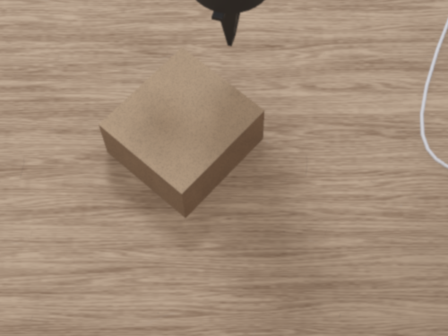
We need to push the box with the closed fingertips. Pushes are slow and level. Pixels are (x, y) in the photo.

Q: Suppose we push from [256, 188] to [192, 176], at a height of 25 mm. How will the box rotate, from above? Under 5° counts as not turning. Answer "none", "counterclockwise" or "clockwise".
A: clockwise
